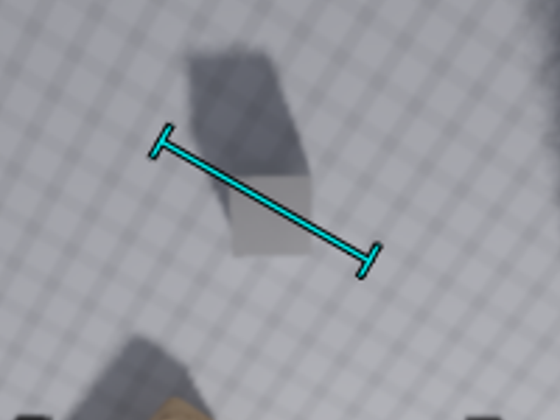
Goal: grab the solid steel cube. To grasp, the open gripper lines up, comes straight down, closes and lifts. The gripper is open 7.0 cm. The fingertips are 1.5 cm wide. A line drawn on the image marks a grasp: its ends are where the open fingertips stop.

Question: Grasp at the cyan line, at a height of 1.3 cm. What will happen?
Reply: It's held firmly, and lifts cleanly.
